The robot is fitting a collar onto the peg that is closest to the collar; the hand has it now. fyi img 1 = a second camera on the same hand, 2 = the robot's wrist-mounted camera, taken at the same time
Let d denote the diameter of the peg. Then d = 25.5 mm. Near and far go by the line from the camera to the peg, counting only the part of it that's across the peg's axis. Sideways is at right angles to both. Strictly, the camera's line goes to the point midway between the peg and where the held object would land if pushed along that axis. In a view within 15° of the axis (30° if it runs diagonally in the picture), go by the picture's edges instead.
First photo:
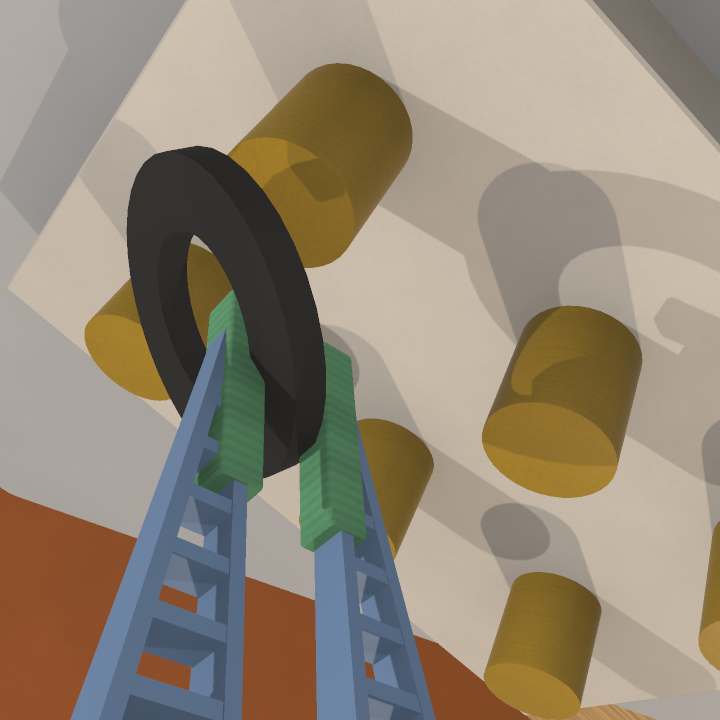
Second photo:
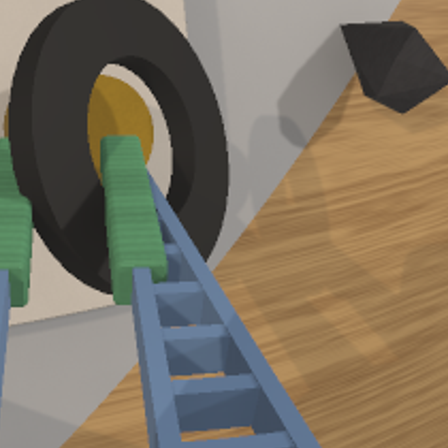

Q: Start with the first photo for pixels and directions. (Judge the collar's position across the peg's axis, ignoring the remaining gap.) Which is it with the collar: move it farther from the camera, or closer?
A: Move it closer to the camera, 2.0 mm.

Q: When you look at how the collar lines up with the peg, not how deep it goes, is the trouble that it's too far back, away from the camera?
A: Yes

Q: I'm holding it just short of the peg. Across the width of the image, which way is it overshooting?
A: To the right.

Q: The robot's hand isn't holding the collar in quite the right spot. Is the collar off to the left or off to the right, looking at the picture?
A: It's off to the right.

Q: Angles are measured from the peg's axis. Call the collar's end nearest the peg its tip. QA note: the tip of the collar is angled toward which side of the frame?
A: Right

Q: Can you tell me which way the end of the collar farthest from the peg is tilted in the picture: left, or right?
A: Left
